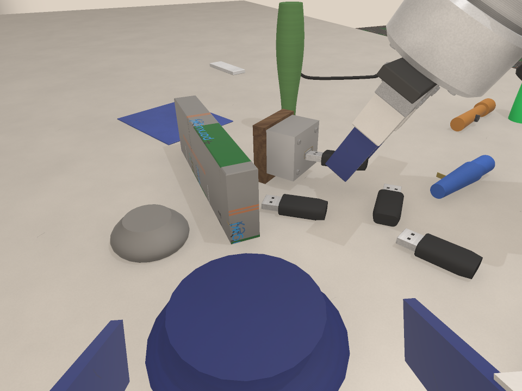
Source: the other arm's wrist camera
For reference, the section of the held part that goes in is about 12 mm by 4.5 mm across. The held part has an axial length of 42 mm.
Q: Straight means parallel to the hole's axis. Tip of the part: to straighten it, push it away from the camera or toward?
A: Away

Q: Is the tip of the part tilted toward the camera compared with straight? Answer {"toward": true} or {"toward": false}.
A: {"toward": true}

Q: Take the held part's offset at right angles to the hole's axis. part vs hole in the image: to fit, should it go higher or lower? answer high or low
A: high

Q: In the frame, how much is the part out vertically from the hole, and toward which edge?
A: 2.2 mm, toward the bottom edge

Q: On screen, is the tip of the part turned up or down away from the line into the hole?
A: down

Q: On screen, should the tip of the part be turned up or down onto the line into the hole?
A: up

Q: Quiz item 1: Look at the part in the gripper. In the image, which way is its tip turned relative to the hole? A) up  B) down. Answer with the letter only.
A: B

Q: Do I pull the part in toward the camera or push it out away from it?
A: Push it out away from the camera, 3.3 mm.

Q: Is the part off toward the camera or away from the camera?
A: toward the camera

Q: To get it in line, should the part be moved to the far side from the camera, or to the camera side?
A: To the far side from the camera, 3.3 mm.
